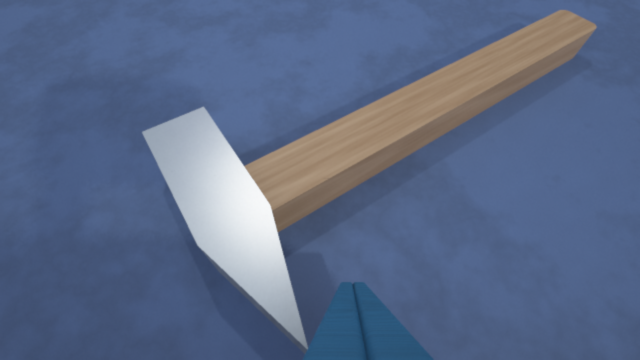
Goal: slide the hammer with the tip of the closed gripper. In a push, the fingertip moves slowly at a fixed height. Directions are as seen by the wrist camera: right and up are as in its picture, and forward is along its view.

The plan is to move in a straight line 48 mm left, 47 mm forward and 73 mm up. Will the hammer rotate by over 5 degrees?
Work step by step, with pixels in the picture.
The push goes from (351, 299) to (226, 87).
In the picture, it goes mostly up.
The center of mass is at (259, 189).
The push's line passes right of the center of mass.
Pushing up, right of the center of mass, turns it counterclockwise.
Answer: Yes.
